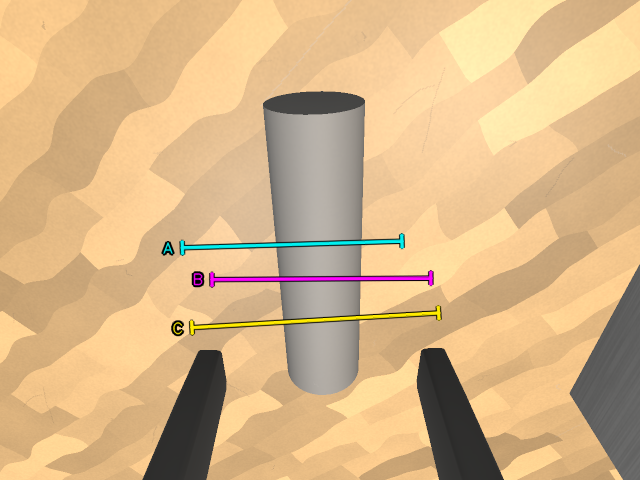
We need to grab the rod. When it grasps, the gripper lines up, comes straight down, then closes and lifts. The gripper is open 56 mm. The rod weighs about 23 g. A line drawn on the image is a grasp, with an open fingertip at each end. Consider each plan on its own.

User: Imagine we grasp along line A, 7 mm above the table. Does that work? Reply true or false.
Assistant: true

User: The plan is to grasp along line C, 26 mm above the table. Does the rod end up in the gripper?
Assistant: No.
